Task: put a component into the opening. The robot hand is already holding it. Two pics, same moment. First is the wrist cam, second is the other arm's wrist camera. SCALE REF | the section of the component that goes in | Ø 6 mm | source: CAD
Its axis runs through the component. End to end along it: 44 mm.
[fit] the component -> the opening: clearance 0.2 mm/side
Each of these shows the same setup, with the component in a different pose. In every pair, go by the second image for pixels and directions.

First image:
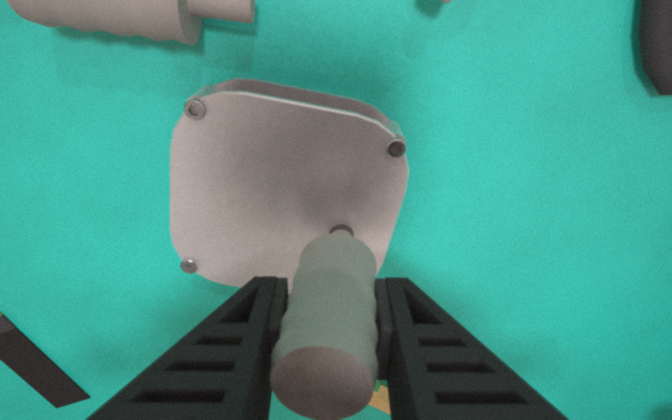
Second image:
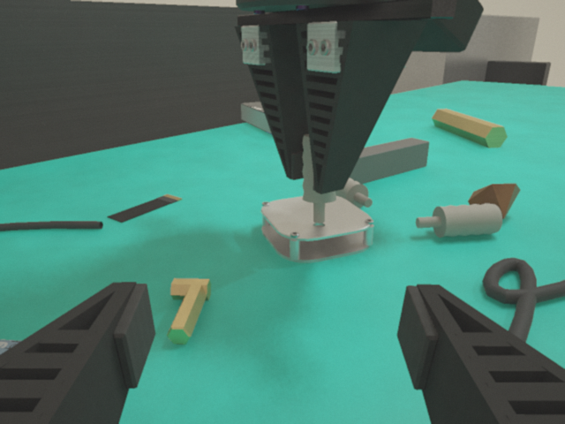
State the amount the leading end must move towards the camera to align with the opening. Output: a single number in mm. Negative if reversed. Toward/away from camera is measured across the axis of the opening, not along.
0

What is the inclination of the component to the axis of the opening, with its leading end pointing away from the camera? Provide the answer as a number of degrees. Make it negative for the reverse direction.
-5.6

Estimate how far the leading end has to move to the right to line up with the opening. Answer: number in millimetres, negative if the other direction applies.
0

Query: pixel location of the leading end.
[319, 221]

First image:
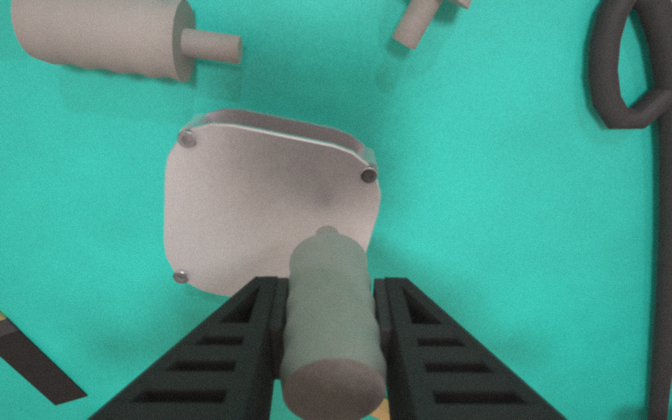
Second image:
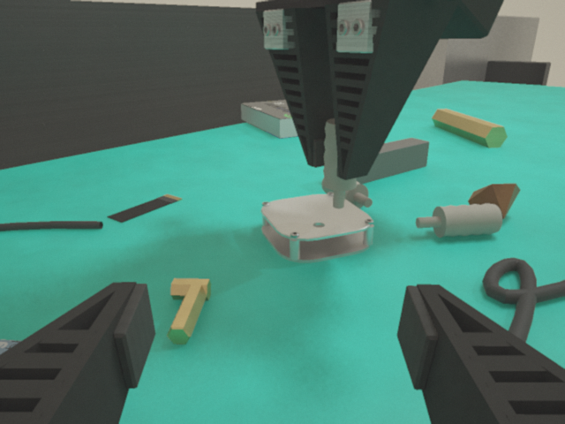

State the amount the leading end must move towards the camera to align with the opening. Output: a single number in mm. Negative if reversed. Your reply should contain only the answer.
+5

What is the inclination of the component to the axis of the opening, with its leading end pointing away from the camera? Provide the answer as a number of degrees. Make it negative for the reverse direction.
+2.1

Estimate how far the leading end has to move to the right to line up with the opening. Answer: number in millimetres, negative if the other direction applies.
-10

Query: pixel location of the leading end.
[338, 206]

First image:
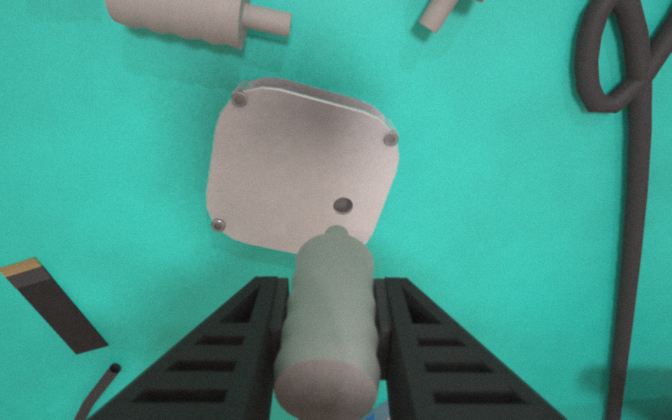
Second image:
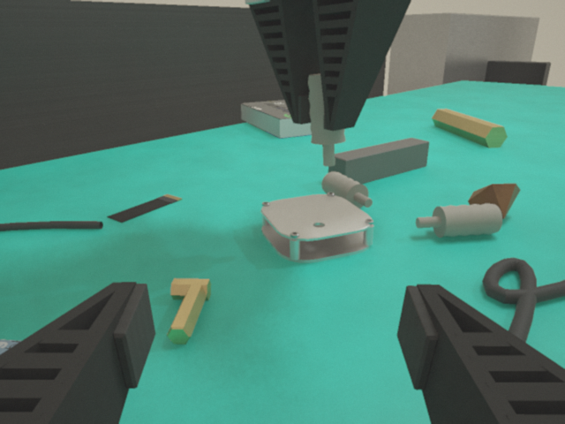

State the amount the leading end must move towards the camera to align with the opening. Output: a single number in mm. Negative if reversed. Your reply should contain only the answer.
+8

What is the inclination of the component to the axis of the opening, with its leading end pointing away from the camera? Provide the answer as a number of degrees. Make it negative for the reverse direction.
-2.5

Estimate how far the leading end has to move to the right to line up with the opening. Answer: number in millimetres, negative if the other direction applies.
-4

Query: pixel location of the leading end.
[329, 165]

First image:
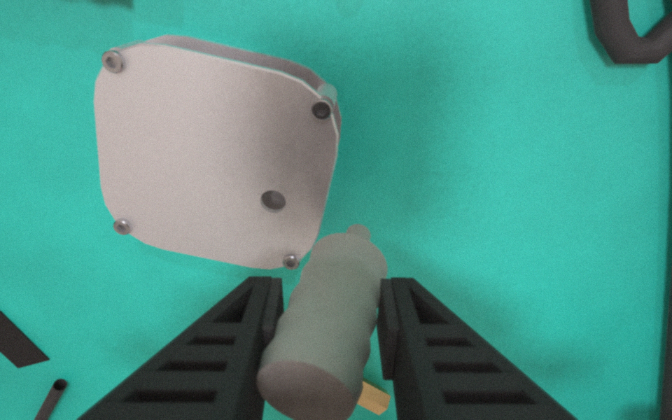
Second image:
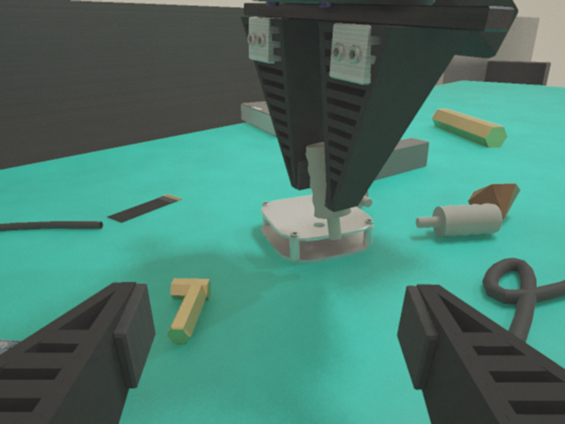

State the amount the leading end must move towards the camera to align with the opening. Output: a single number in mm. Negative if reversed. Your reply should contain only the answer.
-21

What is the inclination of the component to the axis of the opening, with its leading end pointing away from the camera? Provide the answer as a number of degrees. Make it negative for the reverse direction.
-6.5

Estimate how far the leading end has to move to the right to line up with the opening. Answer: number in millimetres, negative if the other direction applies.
-8

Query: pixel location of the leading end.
[335, 237]

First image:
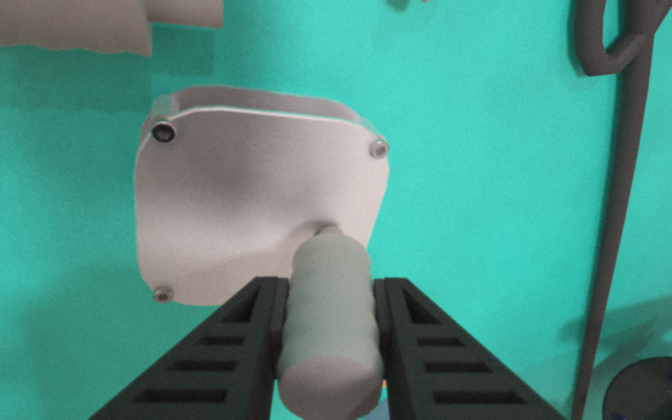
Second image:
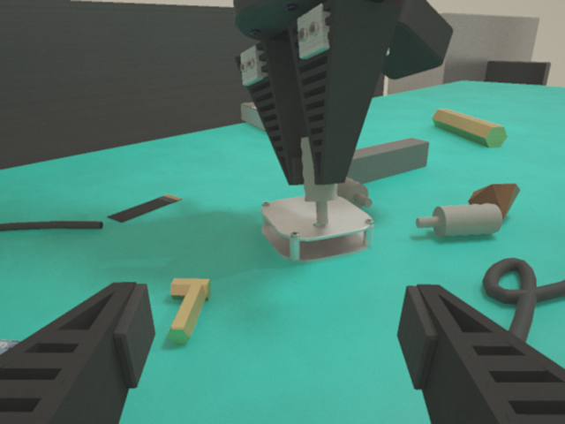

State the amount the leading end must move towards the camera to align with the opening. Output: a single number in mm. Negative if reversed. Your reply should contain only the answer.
-1

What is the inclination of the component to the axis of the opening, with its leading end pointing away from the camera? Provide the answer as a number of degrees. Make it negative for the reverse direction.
-16.8

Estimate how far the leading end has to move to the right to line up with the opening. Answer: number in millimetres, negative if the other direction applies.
-2

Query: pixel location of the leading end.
[322, 223]
